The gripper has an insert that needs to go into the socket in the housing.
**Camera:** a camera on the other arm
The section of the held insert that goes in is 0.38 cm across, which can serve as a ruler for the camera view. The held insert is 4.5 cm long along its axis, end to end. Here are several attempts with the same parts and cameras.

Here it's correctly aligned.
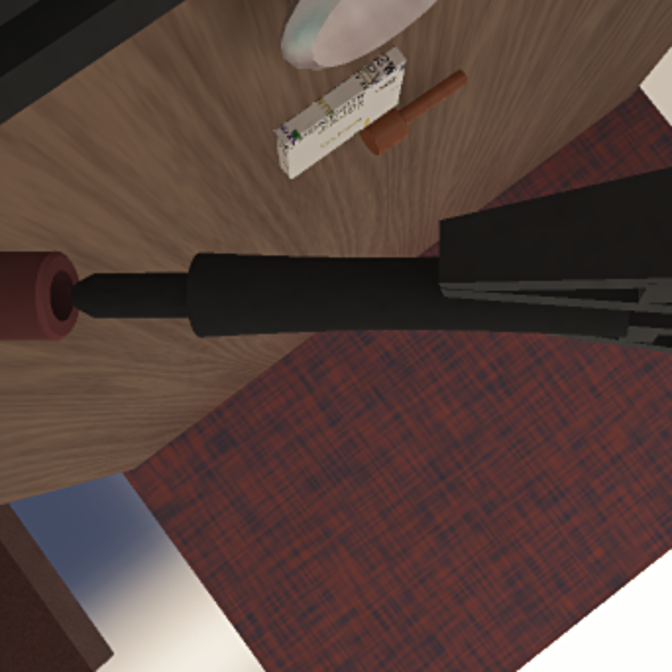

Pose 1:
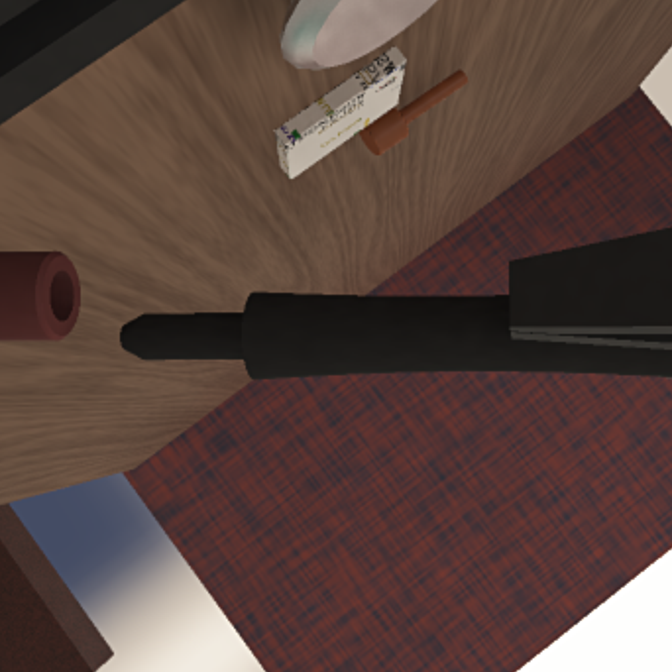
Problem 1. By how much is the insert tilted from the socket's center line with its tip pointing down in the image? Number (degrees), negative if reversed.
1
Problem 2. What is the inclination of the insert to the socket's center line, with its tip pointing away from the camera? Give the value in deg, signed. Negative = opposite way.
0
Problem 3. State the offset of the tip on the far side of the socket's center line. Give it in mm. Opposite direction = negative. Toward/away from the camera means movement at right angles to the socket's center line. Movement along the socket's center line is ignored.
-1.7
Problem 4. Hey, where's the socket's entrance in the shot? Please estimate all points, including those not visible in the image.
(62, 295)
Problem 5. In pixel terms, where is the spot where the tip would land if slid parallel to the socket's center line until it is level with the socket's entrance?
(52, 337)
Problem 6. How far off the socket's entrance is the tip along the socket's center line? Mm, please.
6.4 mm

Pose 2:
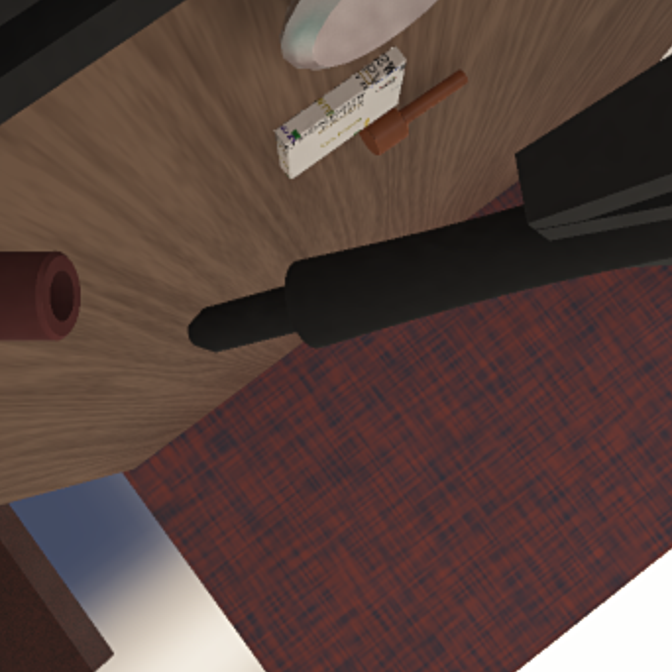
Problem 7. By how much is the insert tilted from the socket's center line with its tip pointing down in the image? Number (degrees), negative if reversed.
13
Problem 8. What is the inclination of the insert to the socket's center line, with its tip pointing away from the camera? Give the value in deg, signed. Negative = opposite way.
16
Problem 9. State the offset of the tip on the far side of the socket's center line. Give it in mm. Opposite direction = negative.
-0.4
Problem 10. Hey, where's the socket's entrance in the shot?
(62, 295)
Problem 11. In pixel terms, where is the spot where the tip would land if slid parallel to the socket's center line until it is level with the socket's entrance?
(59, 334)
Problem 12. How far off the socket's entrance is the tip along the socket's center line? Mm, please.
11.8 mm

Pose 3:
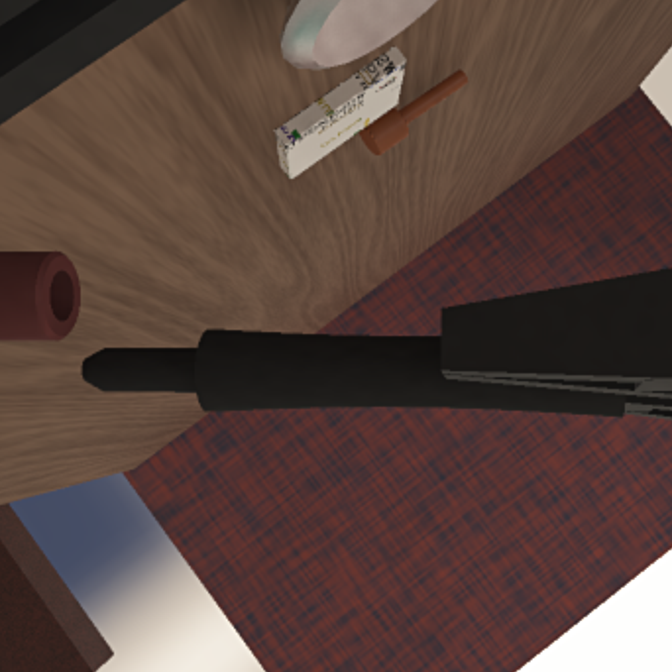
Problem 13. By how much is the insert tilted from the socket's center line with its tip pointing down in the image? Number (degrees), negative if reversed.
0
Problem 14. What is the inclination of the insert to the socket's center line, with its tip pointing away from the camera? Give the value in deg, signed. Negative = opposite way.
0
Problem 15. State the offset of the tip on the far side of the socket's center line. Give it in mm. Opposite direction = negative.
2.3
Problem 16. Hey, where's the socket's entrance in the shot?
(62, 295)
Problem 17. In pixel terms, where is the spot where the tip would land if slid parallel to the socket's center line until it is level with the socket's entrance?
(74, 369)
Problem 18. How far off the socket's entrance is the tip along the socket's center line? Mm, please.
1.2 mm

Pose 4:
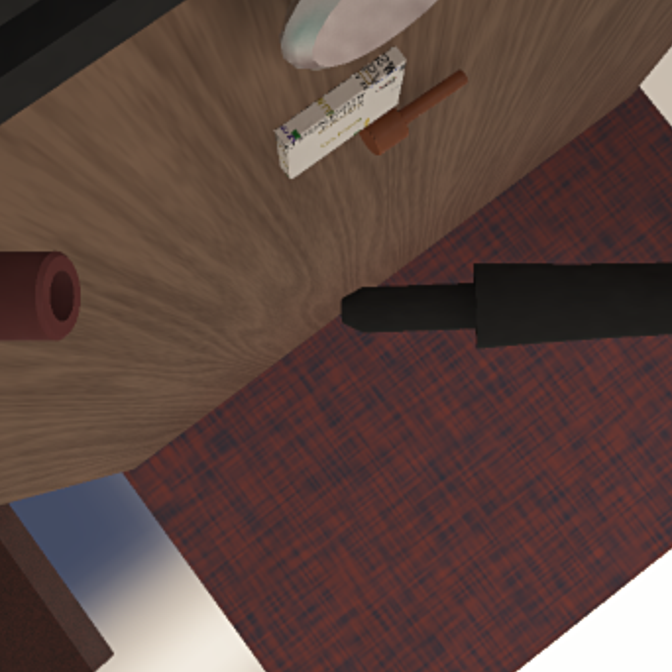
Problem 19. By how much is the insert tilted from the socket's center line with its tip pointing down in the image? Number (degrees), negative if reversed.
2
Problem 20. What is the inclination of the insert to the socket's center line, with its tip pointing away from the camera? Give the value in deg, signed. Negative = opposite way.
-5
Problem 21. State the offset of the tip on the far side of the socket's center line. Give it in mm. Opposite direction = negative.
1.8
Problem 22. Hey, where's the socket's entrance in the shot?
(62, 295)
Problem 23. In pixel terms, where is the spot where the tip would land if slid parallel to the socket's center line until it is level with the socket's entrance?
(72, 311)
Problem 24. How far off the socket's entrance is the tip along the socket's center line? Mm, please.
23.6 mm

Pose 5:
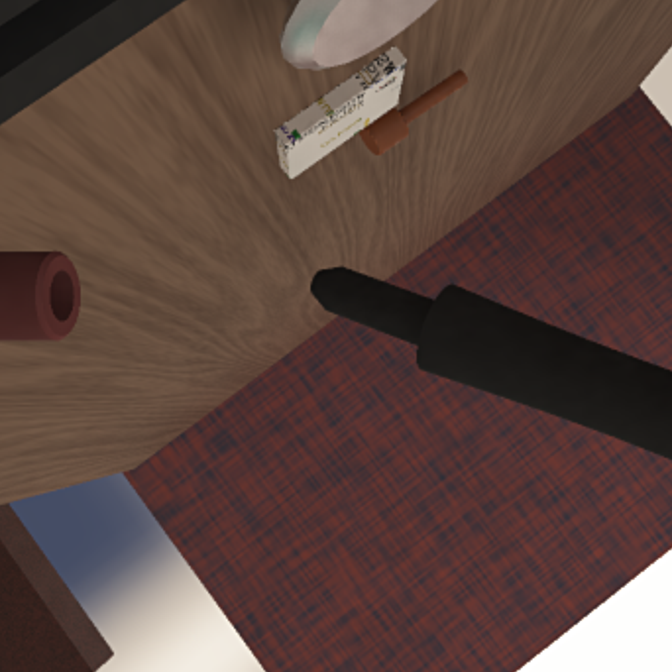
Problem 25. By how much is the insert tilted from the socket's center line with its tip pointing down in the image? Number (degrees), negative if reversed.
-19
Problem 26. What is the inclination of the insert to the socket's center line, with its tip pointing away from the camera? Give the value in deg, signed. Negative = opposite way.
15
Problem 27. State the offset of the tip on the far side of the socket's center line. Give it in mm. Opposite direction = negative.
-0.2
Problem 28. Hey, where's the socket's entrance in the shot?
(62, 295)
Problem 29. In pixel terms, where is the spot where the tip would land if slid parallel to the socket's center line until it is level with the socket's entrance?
(60, 284)
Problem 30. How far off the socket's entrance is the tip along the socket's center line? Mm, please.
22.0 mm

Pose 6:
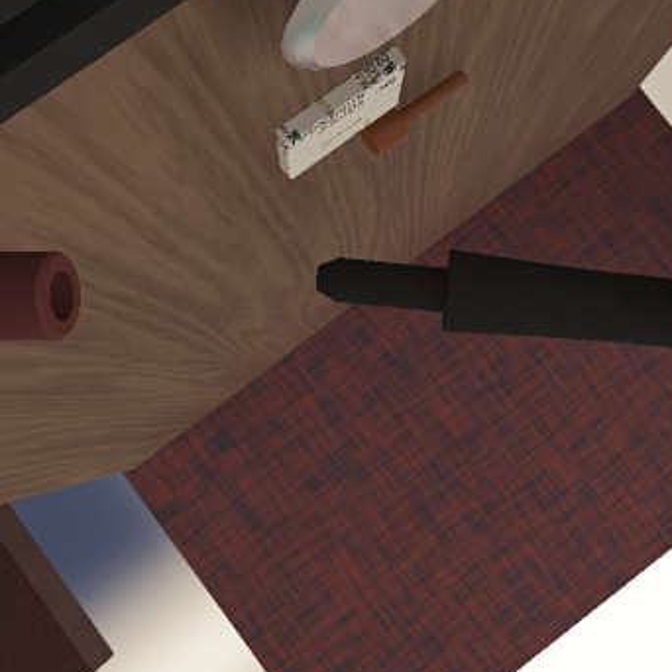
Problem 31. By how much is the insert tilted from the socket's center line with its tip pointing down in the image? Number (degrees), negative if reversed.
-6
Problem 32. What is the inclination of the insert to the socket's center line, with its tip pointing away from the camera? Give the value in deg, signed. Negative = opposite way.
-8
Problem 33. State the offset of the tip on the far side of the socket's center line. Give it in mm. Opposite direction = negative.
3.3
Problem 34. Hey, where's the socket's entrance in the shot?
(62, 295)
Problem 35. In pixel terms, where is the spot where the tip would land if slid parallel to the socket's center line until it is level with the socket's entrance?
(79, 279)
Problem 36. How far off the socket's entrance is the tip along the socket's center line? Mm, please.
21.2 mm

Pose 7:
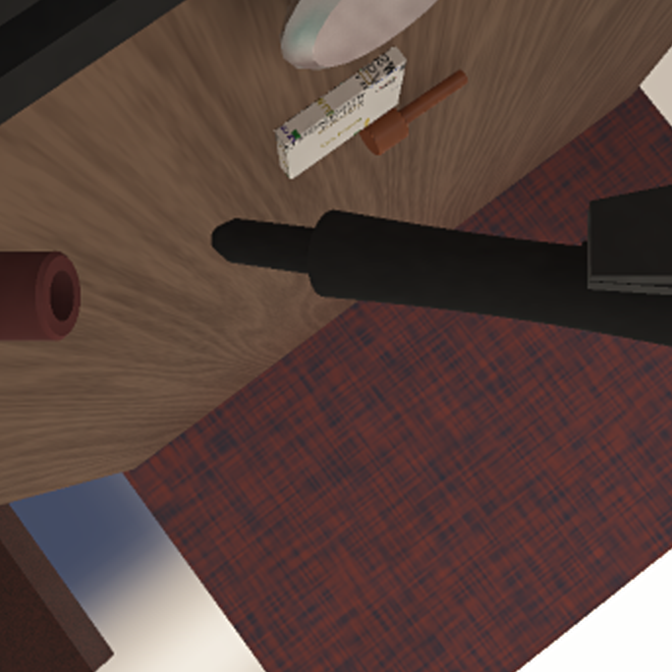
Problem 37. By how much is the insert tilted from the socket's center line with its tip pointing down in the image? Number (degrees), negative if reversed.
-8
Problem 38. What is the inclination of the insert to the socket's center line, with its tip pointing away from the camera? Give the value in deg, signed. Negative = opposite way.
17
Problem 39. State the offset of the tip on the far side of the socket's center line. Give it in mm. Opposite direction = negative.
2.5
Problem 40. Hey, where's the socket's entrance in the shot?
(62, 295)
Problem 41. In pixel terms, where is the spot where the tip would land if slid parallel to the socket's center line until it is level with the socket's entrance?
(74, 240)
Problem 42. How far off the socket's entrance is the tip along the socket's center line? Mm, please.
12.9 mm
